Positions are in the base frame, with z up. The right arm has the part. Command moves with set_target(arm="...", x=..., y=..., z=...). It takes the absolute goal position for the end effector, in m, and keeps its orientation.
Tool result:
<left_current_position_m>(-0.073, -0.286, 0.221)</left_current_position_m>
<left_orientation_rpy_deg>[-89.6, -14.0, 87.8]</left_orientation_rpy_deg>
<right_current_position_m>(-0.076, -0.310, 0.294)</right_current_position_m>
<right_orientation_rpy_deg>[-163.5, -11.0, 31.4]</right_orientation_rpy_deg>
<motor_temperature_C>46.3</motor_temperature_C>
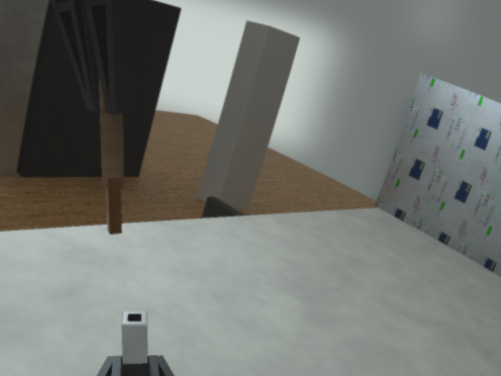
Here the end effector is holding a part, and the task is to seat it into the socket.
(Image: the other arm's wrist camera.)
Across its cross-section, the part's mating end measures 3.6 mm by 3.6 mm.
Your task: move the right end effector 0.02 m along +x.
set_target(arm="right", x=-0.056, y=-0.310, z=0.294)
